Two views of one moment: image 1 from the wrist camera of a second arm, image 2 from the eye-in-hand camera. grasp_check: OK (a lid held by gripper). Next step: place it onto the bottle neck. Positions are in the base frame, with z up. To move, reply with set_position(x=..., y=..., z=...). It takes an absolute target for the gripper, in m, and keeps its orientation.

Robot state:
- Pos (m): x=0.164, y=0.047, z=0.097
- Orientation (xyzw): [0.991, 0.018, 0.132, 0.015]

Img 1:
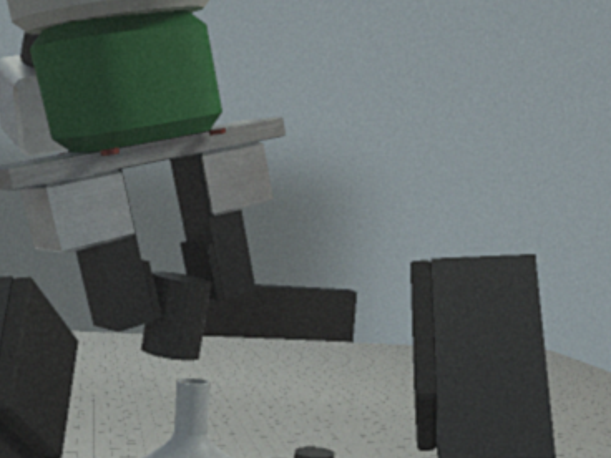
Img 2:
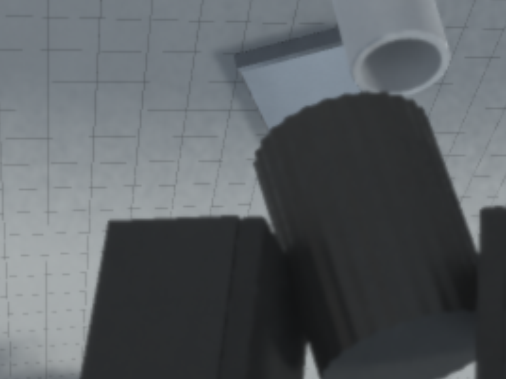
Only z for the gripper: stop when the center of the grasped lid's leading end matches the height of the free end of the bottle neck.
set_position(x=0.164, y=0.047, z=0.088)
